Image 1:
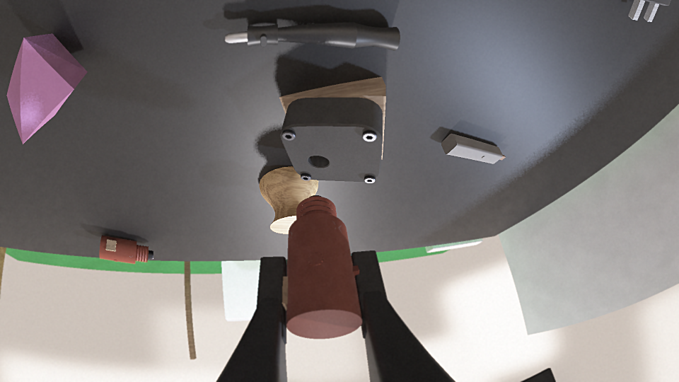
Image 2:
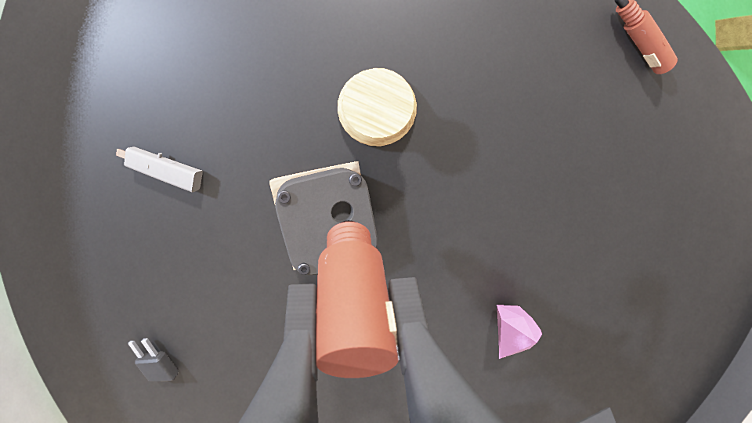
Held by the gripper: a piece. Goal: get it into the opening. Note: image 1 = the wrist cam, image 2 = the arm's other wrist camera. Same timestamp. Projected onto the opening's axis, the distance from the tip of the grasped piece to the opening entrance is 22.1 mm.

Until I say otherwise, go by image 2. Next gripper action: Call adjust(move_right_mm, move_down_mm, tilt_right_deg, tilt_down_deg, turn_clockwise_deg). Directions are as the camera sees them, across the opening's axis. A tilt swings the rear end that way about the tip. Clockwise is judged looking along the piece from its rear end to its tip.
adjust(1.6, -1.6, 9, -26, 0)
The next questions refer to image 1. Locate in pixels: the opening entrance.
(318, 162)
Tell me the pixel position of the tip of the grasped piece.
(315, 202)
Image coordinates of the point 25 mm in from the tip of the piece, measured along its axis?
(318, 245)
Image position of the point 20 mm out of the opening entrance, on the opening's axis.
(312, 199)
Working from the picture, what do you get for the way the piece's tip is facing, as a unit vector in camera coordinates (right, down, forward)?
[-0.10, -0.62, 0.77]
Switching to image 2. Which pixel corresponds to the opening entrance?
(342, 212)
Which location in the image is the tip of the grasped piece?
(348, 228)
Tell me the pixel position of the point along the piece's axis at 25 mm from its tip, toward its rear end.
(351, 276)
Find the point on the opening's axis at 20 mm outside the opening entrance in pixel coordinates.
(351, 223)
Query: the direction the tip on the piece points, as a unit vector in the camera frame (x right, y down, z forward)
[-0.10, -0.62, 0.77]
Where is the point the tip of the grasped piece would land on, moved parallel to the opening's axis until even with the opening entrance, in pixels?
(339, 216)
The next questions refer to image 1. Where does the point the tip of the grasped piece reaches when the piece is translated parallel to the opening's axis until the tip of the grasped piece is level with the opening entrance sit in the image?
(321, 160)
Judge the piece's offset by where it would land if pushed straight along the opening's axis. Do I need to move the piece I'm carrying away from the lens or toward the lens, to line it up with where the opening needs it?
I need to move it away from the lens.
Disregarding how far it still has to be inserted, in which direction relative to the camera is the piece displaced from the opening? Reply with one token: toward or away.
toward
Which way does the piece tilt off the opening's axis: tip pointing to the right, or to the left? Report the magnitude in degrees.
7.3° left
